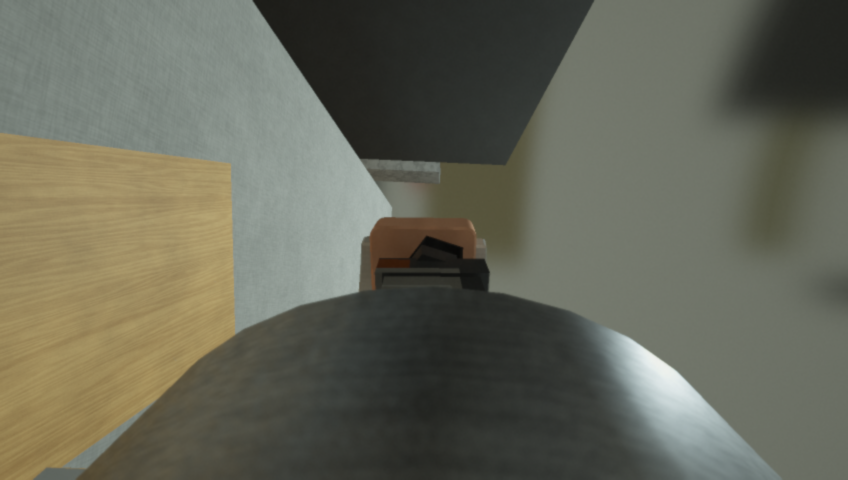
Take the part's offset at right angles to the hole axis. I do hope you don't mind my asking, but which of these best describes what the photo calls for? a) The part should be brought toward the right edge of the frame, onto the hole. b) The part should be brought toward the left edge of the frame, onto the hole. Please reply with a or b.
a

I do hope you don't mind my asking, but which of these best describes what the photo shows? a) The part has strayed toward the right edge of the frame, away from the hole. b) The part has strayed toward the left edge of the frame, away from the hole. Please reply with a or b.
b

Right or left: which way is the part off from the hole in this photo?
It's off to the left.
